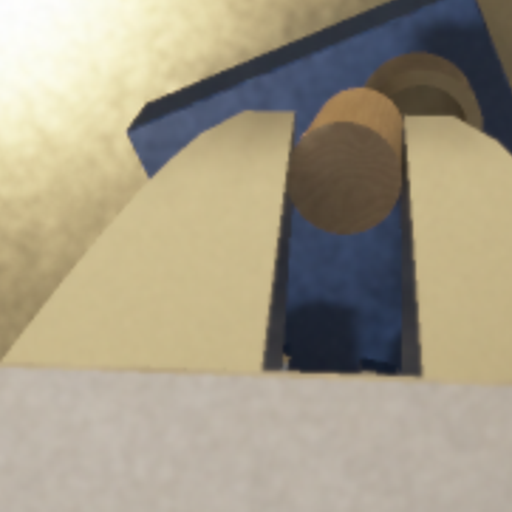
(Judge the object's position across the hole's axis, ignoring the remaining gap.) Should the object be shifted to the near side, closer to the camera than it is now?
No
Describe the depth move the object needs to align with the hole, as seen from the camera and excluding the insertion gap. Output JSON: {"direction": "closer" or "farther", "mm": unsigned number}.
{"direction": "farther", "mm": 2}
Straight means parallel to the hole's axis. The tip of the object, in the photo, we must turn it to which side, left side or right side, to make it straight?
left
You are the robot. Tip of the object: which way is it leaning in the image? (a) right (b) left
a
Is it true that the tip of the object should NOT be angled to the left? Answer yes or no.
no
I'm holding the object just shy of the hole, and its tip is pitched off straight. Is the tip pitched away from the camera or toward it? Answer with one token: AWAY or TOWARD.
AWAY
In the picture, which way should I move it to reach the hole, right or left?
right
